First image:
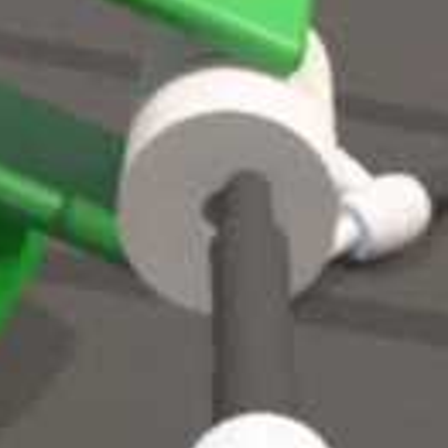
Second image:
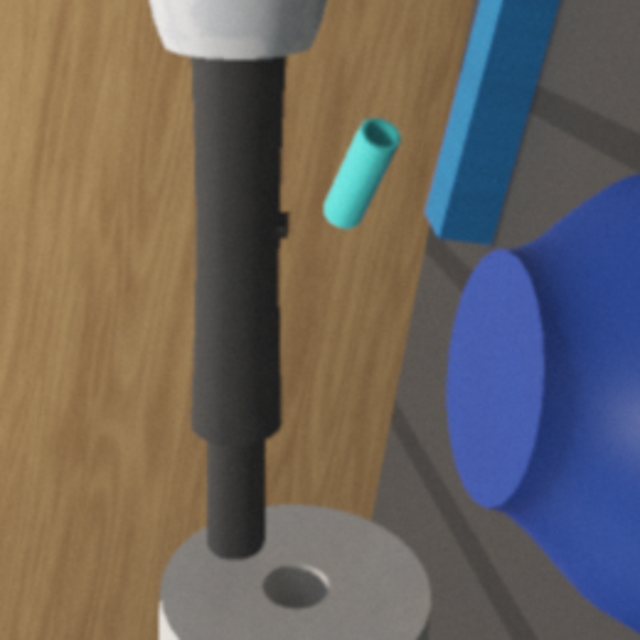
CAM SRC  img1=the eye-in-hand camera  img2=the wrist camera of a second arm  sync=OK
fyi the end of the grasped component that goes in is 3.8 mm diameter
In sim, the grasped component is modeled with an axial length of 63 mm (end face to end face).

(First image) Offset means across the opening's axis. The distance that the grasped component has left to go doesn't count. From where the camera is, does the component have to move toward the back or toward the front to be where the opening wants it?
back
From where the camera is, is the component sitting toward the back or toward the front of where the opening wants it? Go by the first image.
front
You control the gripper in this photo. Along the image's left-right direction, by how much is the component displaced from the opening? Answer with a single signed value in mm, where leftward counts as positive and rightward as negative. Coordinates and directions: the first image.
-1.4 mm
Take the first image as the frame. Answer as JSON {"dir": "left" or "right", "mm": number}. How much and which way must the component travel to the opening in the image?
{"dir": "left", "mm": 1.4}
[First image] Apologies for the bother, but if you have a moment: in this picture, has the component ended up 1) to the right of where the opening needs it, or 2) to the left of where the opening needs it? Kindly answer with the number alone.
1
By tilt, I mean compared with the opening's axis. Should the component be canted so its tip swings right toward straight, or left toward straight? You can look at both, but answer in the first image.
Right
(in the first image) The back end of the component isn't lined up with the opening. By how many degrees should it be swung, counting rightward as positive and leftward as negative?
-2°
